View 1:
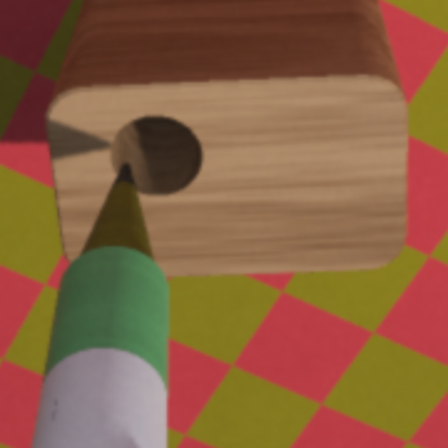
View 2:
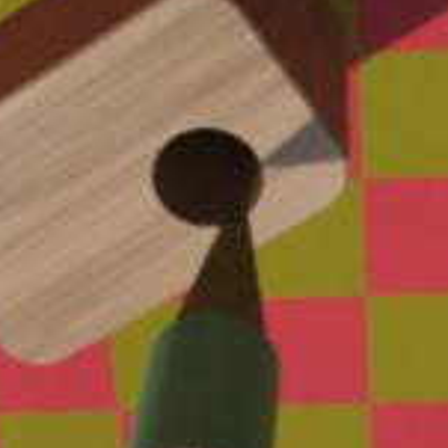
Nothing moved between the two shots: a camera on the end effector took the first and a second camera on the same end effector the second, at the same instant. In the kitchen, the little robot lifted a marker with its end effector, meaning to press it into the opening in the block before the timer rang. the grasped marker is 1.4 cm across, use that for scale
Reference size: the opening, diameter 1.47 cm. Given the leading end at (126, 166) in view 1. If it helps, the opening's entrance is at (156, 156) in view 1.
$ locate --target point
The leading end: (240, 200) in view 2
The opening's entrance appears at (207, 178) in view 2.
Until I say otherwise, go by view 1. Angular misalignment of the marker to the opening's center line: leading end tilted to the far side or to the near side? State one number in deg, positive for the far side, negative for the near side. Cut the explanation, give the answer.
2.4
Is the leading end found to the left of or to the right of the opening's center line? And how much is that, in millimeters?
left, 4.4 mm
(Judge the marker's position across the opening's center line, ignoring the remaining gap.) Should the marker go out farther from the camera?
Yes
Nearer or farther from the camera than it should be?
nearer
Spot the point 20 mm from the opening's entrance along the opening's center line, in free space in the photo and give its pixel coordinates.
(146, 227)
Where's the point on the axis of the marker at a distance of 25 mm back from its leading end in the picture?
(117, 257)
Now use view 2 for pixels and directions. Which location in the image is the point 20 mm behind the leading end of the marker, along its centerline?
(225, 293)
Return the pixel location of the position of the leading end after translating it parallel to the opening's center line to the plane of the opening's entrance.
(243, 175)
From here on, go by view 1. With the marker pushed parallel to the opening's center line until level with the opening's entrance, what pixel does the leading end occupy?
(129, 145)
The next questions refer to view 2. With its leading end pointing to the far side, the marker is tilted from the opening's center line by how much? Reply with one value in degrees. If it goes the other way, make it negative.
-3.3
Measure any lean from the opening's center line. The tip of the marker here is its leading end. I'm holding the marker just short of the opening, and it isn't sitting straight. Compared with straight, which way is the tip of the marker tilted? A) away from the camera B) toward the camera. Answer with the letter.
B
